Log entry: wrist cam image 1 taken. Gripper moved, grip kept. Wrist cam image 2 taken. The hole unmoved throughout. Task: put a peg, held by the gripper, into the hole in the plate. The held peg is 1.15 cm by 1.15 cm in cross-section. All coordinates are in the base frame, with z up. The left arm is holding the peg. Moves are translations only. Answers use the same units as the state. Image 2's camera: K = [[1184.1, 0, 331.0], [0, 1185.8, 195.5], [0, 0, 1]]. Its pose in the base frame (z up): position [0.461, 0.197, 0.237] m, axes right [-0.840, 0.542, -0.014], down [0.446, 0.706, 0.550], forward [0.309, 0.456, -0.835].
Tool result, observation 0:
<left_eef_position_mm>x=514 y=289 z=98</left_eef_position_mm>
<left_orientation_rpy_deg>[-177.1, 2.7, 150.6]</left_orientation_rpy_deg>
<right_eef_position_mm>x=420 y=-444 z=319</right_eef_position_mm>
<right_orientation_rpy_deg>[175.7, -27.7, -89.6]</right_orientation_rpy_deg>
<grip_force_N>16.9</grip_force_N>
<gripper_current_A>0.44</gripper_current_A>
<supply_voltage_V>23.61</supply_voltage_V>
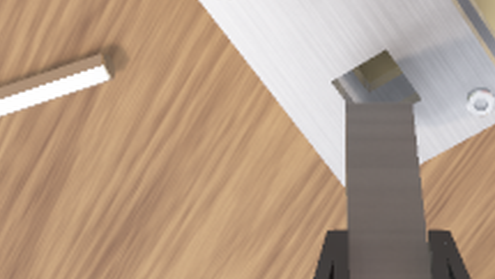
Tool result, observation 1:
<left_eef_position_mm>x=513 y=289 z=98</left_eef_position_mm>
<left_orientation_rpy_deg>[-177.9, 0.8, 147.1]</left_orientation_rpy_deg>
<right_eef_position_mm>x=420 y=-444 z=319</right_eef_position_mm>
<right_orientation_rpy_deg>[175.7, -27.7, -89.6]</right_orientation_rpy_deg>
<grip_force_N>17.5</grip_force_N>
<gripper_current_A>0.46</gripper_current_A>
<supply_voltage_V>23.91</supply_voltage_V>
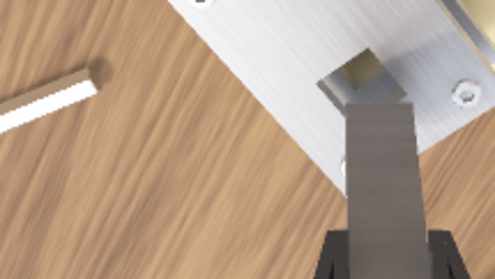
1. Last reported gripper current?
0.46 A
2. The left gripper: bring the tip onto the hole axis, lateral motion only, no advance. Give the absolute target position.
x=513 y=284 z=98
